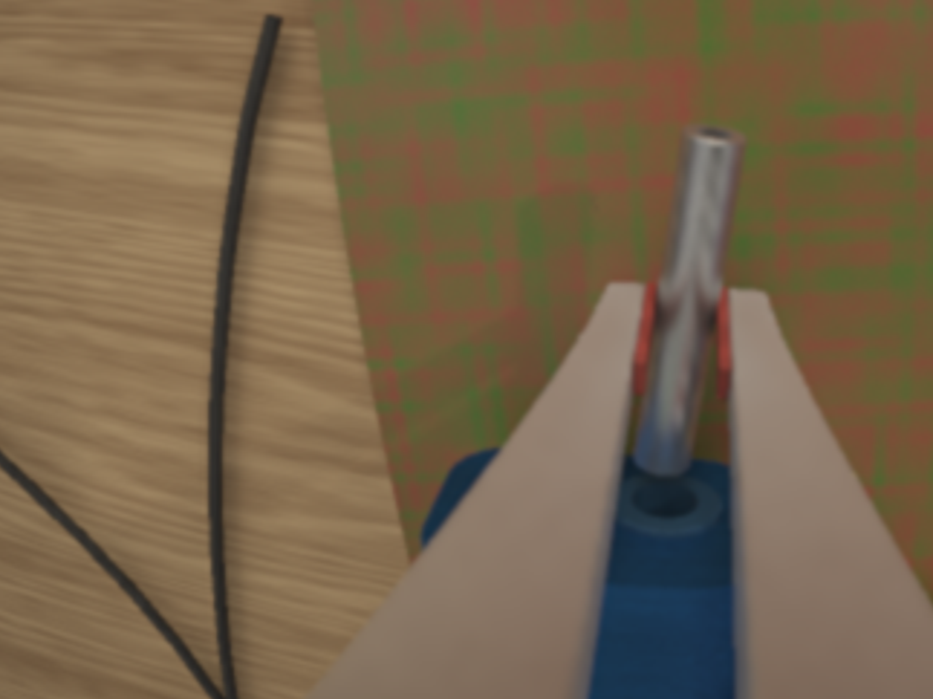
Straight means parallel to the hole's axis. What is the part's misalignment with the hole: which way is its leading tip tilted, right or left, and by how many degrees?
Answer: Left, 5 degrees
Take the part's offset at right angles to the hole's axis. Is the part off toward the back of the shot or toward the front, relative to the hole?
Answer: Toward the back
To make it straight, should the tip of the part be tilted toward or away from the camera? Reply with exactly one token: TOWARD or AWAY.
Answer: TOWARD
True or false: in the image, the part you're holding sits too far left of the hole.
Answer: True
